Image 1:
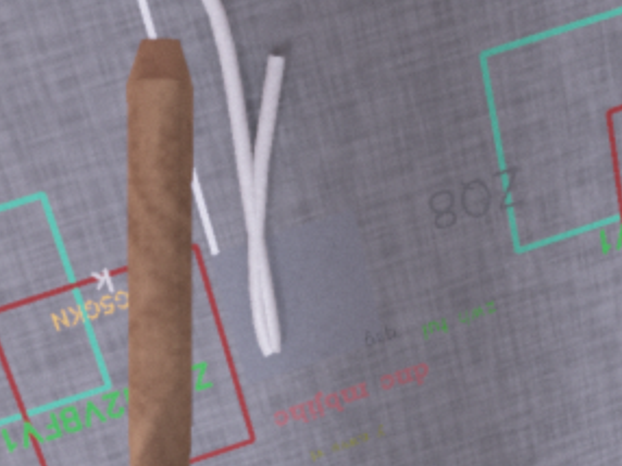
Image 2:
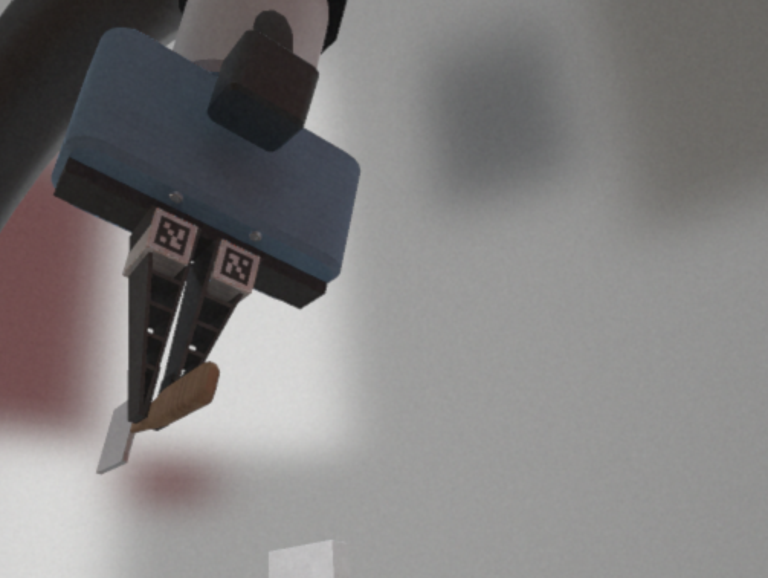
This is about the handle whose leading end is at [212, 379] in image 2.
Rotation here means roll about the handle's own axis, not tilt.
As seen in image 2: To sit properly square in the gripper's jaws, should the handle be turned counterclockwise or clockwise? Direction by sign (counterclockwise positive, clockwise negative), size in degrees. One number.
0
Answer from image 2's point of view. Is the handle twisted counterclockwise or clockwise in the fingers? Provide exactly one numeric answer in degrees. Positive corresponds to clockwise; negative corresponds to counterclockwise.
0
